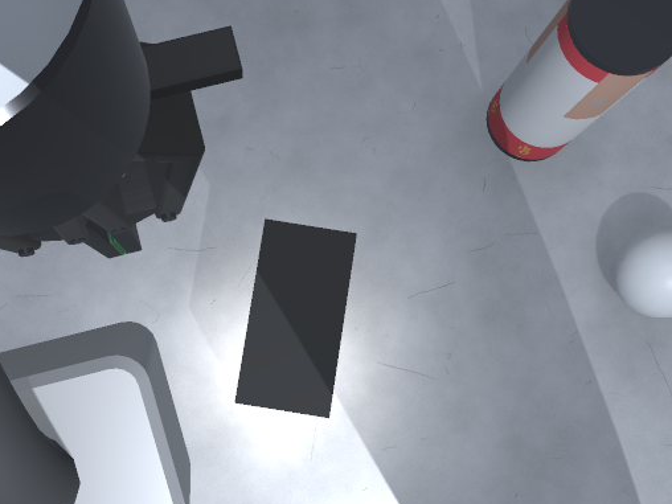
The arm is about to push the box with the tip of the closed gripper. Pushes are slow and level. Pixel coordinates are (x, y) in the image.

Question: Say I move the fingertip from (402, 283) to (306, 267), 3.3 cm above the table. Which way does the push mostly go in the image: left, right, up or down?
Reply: left

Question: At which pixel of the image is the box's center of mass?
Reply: (293, 324)

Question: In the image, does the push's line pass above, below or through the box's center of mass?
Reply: Above it

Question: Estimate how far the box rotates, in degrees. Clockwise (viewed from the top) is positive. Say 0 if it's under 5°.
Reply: -46
